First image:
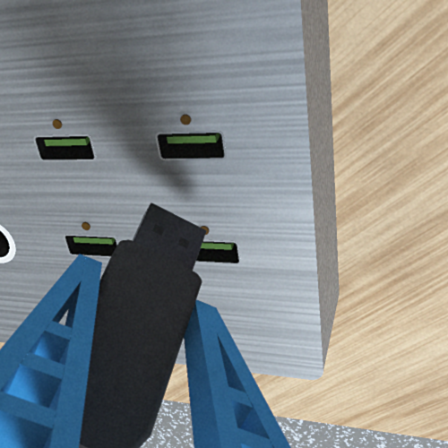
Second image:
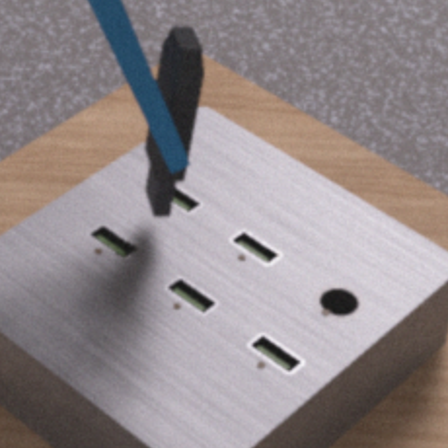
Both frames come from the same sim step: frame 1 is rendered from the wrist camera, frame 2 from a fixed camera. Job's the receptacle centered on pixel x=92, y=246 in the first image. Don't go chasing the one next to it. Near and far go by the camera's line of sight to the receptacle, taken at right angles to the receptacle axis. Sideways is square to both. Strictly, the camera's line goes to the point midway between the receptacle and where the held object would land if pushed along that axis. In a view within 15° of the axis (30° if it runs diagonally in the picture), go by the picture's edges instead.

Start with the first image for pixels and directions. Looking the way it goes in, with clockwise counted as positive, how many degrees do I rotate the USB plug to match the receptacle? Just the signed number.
-35.9
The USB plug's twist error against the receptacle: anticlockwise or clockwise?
The twist error is clockwise.
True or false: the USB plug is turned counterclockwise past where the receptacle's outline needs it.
False
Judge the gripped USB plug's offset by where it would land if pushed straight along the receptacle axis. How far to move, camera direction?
24 mm away from the camera.
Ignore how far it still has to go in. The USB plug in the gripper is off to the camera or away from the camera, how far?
To the camera, 24 mm.
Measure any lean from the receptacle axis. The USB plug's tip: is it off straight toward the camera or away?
Toward, by 7.7°.
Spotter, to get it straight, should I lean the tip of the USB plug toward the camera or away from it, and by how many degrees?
Away from the camera, 7.7°
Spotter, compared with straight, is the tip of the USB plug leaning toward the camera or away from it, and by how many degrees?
Toward the camera, 7.7°
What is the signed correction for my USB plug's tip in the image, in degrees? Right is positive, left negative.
6.6°
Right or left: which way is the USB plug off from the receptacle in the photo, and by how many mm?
Right, 12 mm
